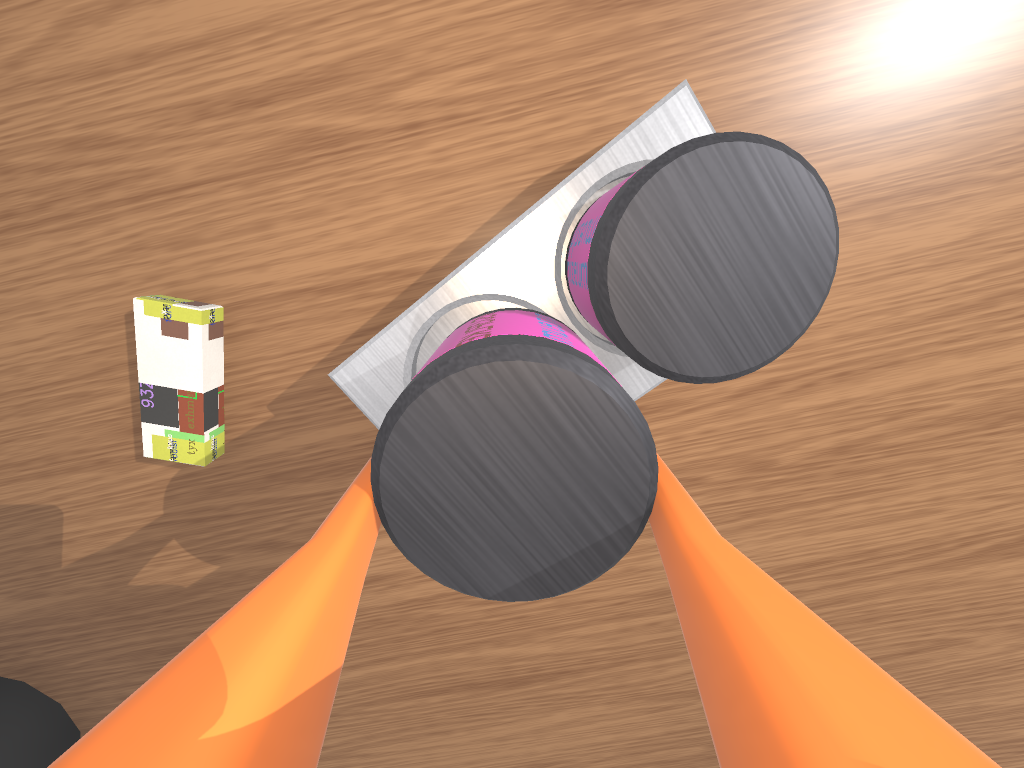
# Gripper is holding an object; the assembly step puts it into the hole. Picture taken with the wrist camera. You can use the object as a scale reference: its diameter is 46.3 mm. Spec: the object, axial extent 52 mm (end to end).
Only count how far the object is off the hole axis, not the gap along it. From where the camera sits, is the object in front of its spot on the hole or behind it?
in front
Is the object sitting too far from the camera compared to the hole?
No
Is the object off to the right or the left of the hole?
It's off to the right.
